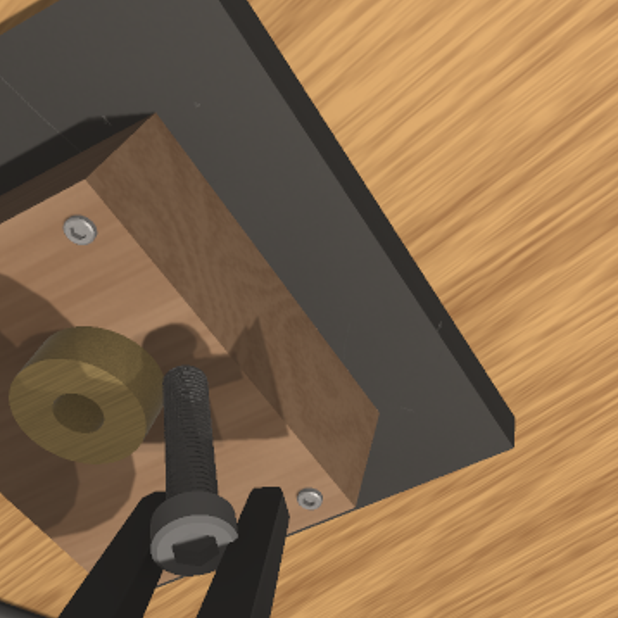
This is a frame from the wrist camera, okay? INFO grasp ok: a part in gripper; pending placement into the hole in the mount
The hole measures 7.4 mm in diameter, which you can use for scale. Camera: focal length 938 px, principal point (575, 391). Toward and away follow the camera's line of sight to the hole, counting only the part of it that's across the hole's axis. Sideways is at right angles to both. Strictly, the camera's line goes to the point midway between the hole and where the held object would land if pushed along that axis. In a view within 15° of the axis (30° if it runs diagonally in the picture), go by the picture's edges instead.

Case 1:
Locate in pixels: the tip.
(185, 381)
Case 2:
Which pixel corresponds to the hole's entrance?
(78, 413)
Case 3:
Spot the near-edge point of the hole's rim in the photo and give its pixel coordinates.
(88, 397)
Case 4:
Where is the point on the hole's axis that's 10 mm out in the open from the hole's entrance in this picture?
(48, 455)
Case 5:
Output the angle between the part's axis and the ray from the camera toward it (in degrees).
33.3°
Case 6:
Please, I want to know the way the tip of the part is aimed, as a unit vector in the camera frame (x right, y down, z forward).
[-0.35, -0.56, 0.75]
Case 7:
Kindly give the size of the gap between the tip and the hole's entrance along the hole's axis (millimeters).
3.8 mm
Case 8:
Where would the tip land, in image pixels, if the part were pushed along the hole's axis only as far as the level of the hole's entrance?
(193, 367)
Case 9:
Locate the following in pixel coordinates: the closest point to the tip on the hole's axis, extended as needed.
(67, 428)
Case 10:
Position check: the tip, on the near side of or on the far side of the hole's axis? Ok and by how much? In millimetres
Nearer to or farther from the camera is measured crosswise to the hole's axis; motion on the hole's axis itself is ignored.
near side, 18.1 mm
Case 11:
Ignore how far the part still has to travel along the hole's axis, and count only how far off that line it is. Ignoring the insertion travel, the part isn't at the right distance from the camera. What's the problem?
It's too close to the camera.
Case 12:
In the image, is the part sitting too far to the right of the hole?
Yes
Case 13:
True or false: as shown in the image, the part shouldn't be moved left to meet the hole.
False
